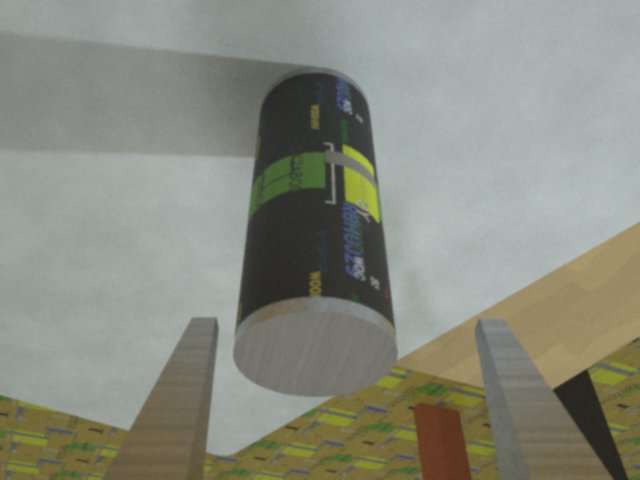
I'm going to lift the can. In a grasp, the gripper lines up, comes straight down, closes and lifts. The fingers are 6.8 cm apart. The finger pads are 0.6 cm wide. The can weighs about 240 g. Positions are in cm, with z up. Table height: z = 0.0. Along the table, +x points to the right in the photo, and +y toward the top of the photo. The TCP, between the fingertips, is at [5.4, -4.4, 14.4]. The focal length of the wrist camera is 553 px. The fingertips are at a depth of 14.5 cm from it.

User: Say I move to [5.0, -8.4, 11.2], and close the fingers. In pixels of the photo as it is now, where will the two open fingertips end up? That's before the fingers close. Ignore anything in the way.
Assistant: [230, 311] and [421, 312]

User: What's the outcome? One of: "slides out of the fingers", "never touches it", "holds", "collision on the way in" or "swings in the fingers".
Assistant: holds
